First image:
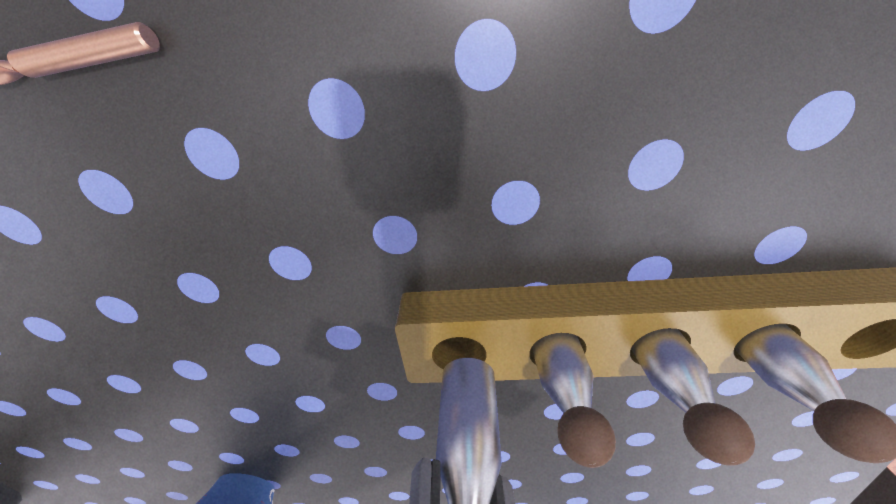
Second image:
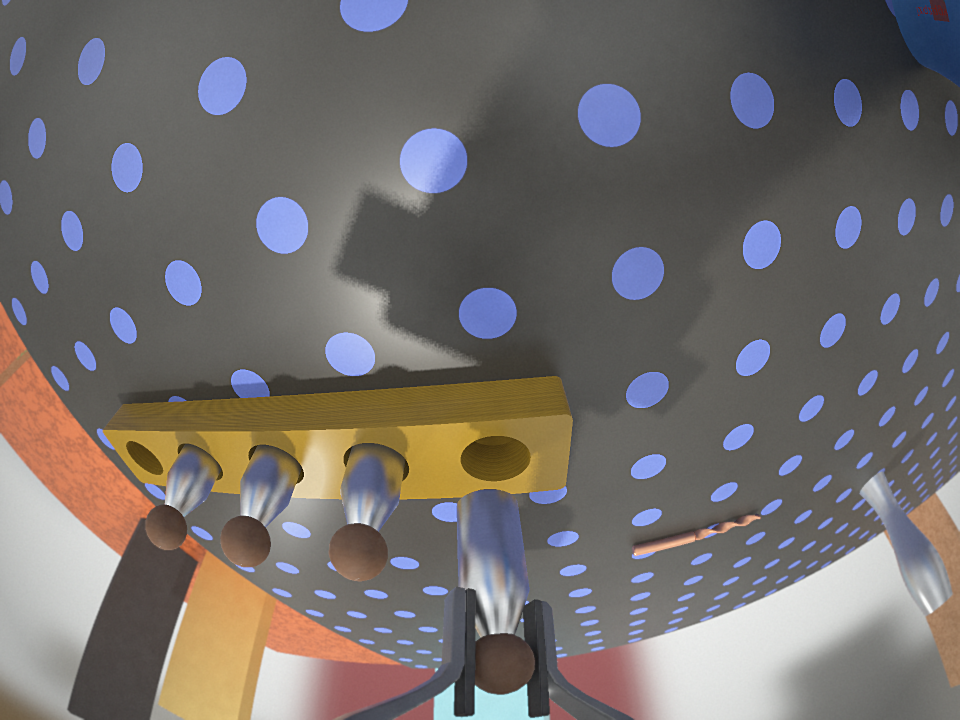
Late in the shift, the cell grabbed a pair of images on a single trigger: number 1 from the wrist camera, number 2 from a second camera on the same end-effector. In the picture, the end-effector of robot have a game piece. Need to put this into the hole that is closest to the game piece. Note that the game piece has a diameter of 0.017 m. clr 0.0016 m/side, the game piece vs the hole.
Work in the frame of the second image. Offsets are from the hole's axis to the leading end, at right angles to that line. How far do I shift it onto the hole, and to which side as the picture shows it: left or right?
3.0 mm to the right

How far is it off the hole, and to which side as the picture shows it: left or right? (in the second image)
3.0 mm to the left

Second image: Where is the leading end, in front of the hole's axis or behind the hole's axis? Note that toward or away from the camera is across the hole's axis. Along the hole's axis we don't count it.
behind

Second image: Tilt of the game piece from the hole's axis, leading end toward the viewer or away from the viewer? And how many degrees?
toward, 1 deg

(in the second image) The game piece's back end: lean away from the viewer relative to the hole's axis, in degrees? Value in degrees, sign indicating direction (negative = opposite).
1

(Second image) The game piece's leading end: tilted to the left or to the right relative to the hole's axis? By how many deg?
left, 2 deg

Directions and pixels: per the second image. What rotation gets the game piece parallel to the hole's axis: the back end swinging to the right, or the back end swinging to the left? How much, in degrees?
left, 2 deg
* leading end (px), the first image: (468, 373)
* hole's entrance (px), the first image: (459, 355)
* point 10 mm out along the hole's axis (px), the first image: (459, 379)
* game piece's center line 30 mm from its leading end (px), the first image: (468, 477)
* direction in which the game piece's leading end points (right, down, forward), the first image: [0.06, -0.54, 0.84]
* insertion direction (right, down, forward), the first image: [0.02, -0.56, 0.83]
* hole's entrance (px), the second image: (495, 460)
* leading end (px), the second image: (487, 505)
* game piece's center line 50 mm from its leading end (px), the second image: (502, 686)
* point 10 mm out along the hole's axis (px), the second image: (497, 487)
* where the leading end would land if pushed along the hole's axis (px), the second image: (486, 472)
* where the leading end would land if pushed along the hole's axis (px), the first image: (467, 345)

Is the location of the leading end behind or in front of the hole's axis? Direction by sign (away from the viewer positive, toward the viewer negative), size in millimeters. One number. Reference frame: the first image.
-5.6
